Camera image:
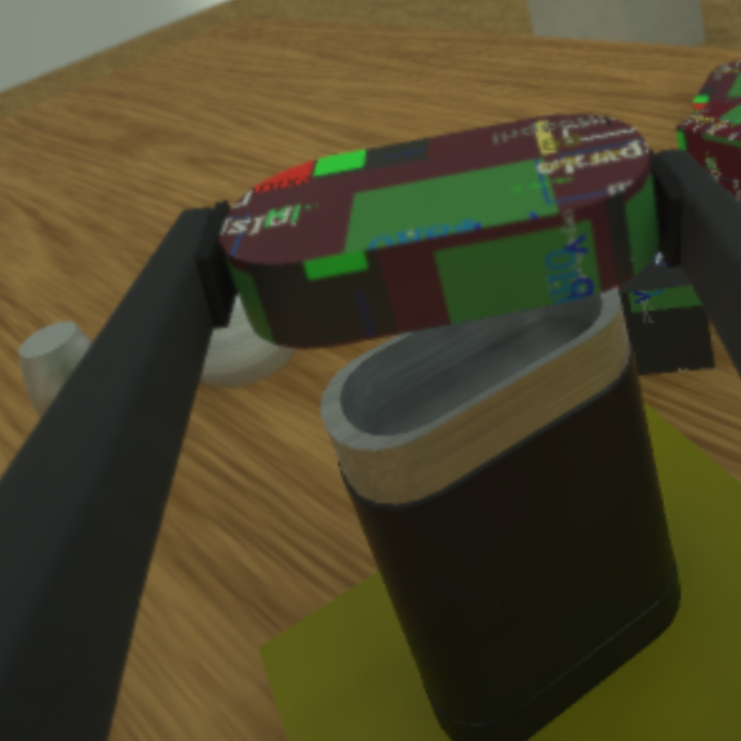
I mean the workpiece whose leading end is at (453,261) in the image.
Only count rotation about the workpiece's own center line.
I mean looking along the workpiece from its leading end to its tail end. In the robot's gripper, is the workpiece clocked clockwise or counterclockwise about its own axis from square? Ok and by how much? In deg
Counterclockwise, 2°
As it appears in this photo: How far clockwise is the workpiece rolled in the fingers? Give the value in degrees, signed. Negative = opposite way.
2
